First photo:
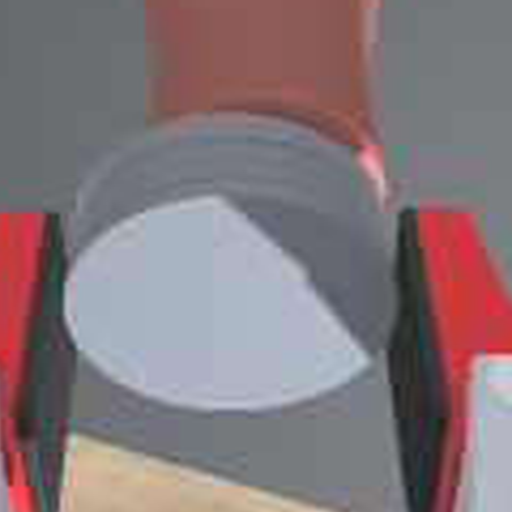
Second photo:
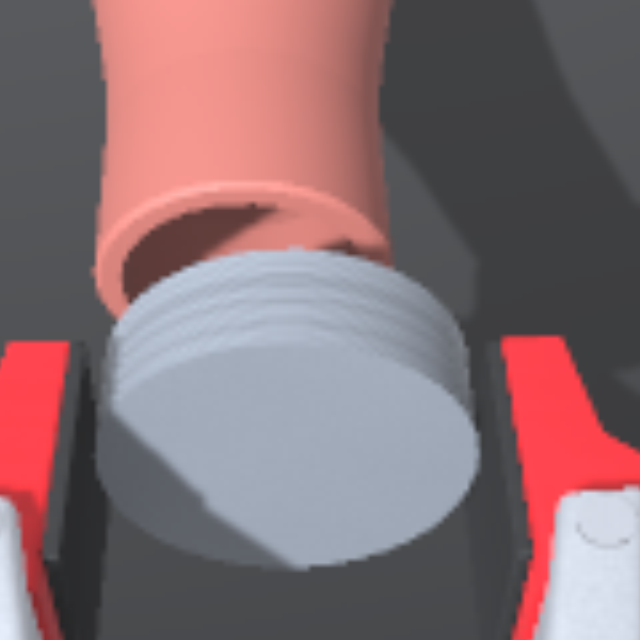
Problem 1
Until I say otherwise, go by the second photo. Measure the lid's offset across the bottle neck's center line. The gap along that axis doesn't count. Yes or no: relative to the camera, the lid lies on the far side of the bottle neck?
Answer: Yes
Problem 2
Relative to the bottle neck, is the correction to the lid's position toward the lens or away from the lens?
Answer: Toward the lens
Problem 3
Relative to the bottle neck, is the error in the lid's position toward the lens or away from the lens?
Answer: Away from the lens
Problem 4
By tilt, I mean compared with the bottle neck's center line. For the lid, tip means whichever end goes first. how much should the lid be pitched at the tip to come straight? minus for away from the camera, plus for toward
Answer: +6°
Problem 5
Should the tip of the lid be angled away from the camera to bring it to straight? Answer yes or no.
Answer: no
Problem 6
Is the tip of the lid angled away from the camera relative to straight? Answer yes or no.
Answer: yes
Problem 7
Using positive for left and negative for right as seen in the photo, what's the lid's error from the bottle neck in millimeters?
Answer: -3.8 mm
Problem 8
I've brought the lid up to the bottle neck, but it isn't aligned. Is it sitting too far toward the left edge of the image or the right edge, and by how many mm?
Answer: The right edge, 3.8 mm
